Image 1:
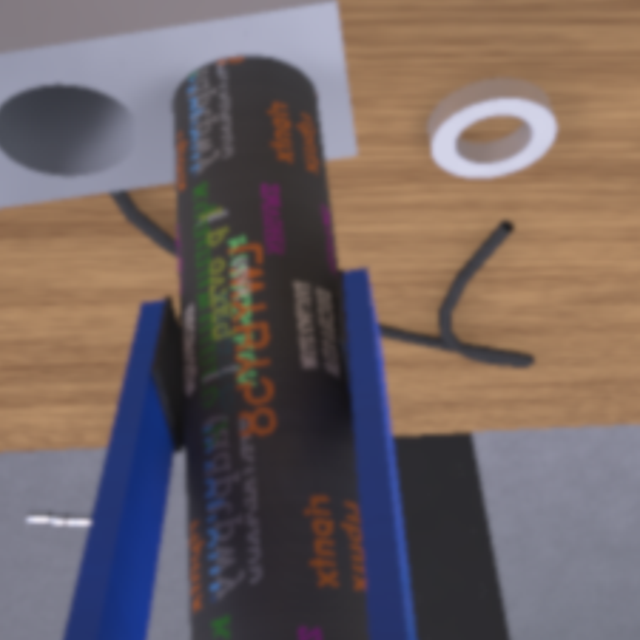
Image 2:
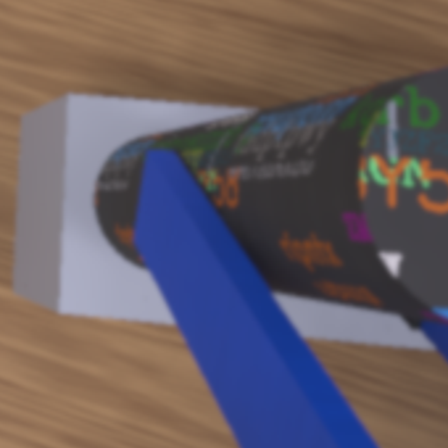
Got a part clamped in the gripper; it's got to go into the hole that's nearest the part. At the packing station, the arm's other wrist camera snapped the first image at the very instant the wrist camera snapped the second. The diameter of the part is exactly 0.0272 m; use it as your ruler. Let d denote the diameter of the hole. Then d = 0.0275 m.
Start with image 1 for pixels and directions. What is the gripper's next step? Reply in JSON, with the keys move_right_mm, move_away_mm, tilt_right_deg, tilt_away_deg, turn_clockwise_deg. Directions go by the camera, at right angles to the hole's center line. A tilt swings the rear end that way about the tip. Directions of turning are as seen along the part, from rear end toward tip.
{"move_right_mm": -0.1, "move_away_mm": 0.0, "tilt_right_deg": 0, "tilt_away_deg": 0, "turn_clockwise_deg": 0}
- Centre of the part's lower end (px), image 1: x=245, y=106
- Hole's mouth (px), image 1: x=245, y=105
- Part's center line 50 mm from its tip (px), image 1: x=264, y=338
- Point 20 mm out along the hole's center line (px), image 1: x=252, y=190
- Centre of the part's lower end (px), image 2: x=163, y=203
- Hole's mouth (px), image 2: x=163, y=203
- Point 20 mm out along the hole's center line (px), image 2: x=199, y=202
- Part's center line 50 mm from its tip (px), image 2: x=269, y=200
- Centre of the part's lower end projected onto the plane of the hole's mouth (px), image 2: x=163, y=203
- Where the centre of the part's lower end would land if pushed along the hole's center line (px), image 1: x=245, y=105
